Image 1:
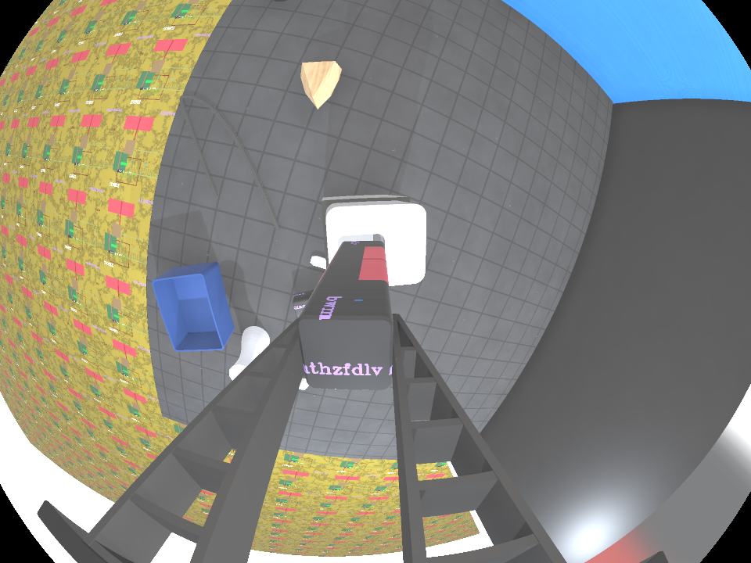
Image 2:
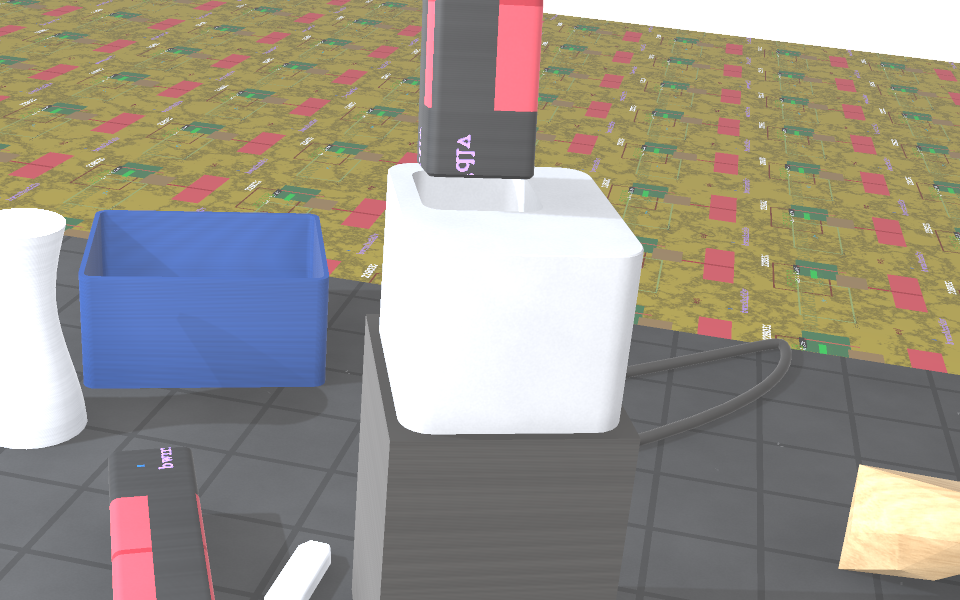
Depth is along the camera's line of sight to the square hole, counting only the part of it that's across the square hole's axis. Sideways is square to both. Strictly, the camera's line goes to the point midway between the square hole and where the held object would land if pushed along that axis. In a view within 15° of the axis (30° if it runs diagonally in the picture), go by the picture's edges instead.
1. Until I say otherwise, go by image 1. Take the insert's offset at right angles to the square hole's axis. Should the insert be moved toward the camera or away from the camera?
toward the camera
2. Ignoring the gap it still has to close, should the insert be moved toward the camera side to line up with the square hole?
Yes
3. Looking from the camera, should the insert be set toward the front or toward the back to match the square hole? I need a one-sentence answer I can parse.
It should be set toward the front.
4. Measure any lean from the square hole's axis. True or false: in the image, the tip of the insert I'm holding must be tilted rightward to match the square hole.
False
